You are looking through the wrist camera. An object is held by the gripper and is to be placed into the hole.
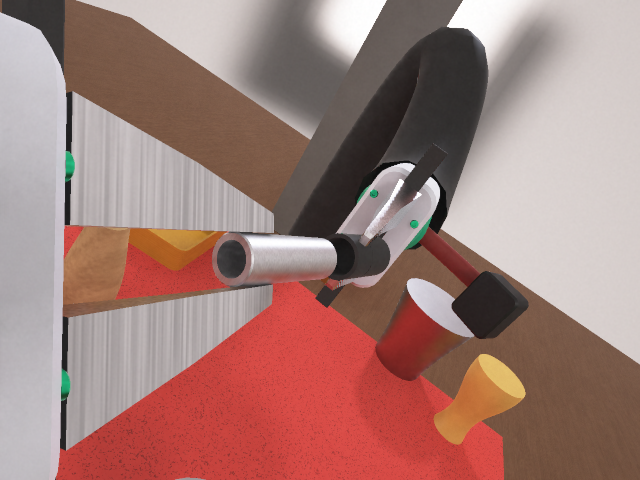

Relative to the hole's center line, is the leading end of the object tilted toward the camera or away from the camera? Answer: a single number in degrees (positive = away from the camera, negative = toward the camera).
0.6

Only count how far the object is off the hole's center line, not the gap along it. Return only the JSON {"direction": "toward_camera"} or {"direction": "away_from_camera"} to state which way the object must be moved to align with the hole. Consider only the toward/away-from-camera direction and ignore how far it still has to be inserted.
{"direction": "away_from_camera"}

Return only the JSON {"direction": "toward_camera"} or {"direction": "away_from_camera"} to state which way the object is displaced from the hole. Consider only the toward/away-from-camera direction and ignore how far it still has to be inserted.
{"direction": "toward_camera"}
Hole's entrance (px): [337, 256]
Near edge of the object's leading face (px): [337, 257]
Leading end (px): [318, 258]
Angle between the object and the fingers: 1.6 degrees
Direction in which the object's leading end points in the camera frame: [0.51, 0.03, 0.86]
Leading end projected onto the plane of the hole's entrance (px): [346, 257]

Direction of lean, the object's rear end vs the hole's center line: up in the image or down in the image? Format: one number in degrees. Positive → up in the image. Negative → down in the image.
1.1

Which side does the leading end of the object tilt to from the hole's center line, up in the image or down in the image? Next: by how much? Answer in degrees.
1.1 degrees down
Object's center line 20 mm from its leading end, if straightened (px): [289, 259]
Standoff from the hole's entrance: 23 mm
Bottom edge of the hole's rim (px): [338, 276]
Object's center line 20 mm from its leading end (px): [289, 258]
